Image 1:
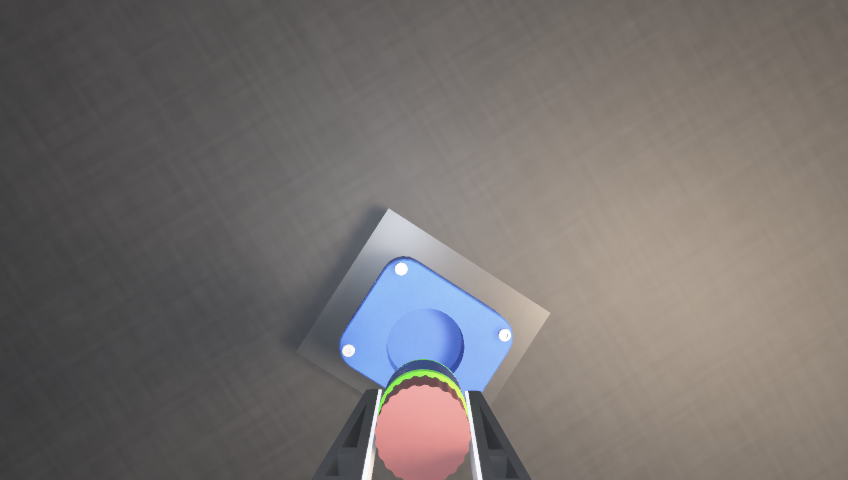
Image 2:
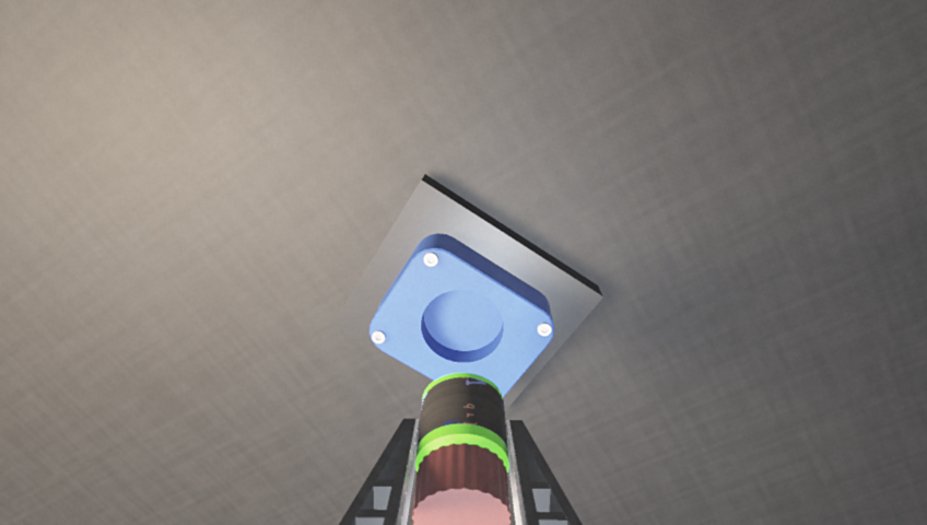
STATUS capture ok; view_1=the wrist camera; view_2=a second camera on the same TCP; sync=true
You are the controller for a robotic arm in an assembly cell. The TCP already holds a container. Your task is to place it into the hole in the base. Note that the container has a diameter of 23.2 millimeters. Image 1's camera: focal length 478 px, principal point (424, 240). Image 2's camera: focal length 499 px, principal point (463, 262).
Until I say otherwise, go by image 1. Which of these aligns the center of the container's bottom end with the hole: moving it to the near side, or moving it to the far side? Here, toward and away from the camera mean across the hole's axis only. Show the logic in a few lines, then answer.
Image 1: leading end at (423, 396), hole at (425, 347)
Image 2: leading end at (463, 398), hole at (462, 327)
Let g be the gap along the axis, d the offset away from image 1's camera, and s the offset to the right in image 1
s ≈ -3.7 mm
In image 1 it looks 14.3 mm out along the axis: 0.26 g + 0.96 d + 0.03 s = 14.3
In image 2 it looks 19.9 mm out along the axis: 0.5 g - 0.83 d + 0.24 s = 19.9
Solving: g = 45.9 mm, d = 2.6 mm
=> near side
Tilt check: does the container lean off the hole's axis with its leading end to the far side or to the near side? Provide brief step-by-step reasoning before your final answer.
If it were straight, the container would be seen about 21° from end-on
It's seen about 13° from end-on
Its back end leans 21 - 13 = 8° to the near side, so its leading end points to the far side
=> far side
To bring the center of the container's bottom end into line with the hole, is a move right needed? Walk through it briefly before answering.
Leading end at (423, 396), hole at (425, 347)
Gap along the axis ≈ 45.8 mm
Pushed straight in, it lands at (417, 354)
Its miss has a component of 9.2 px left
Scale that way ≈ 2.5 px/mm
Offset = 9.2 / 2.5 = 3.7 mm
=> yes
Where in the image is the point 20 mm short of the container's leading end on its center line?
(422, 414)
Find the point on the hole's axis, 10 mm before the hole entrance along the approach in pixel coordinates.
(427, 353)
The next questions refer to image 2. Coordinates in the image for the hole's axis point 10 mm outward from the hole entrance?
(460, 341)
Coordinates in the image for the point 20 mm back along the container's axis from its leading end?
(462, 456)
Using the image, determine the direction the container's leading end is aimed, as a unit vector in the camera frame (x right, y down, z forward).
[0.01, -0.50, 0.87]
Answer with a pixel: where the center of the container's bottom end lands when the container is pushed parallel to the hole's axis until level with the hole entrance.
(470, 320)
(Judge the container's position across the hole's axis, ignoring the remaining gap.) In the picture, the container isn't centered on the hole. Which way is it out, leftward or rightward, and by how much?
Rightward, 2.9 mm
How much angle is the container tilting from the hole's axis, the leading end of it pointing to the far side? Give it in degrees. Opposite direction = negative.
-7
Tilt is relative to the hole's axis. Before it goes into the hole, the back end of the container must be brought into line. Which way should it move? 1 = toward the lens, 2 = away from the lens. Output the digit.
1
